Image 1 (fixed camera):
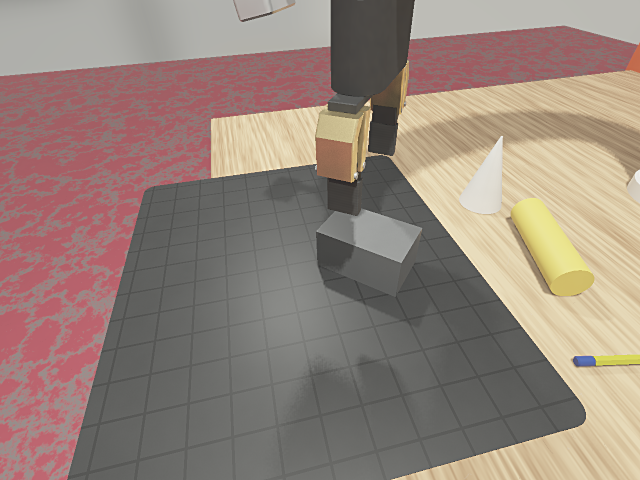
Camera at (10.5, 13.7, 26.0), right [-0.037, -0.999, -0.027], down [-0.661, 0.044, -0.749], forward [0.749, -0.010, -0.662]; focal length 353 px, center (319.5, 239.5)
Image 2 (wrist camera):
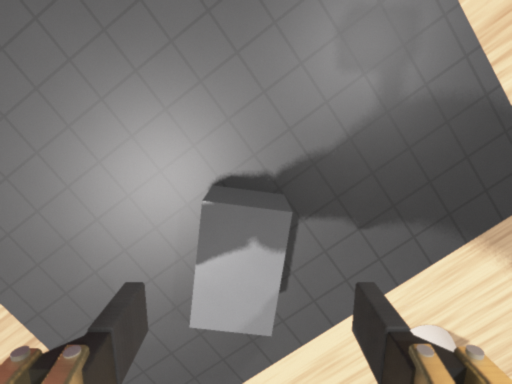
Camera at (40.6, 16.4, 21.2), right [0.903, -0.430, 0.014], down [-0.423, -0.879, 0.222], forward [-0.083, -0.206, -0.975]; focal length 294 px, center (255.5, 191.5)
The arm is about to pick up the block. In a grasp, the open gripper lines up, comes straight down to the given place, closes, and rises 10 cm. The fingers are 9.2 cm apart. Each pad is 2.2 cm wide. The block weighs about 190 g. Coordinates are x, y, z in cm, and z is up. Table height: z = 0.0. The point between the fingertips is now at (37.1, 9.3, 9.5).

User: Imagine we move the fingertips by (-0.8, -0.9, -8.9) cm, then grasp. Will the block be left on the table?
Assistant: No.

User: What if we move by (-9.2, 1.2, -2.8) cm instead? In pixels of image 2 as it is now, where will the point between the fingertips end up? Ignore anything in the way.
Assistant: (92, 323)

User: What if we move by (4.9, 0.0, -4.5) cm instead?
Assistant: (327, 227)

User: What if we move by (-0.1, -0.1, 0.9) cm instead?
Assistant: (248, 323)

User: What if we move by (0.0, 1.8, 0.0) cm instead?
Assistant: (232, 273)
